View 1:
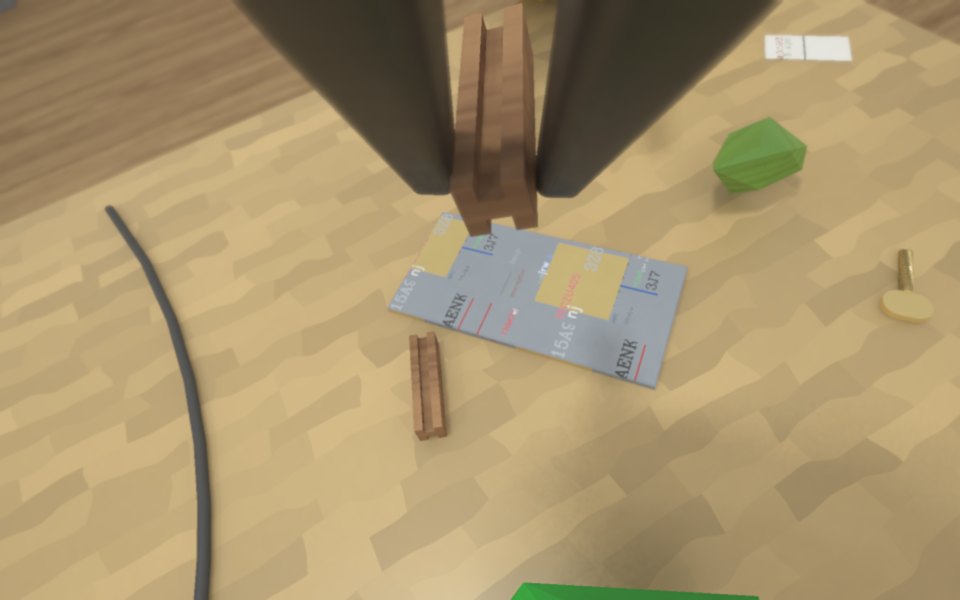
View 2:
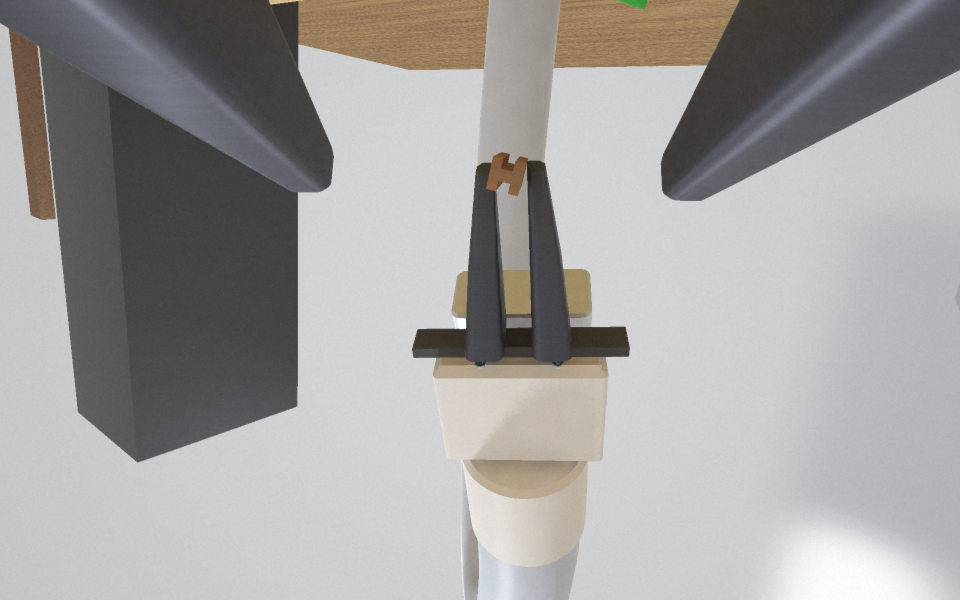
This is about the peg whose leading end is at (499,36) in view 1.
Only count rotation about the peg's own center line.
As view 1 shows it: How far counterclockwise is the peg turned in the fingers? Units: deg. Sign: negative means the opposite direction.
15

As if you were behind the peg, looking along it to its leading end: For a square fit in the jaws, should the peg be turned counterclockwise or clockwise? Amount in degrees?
clockwise, 15 degrees

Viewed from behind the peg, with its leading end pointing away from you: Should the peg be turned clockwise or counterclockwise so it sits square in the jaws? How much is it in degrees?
clockwise, 15 degrees

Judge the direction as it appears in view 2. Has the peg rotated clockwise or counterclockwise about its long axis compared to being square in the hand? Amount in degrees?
clockwise, 15 degrees
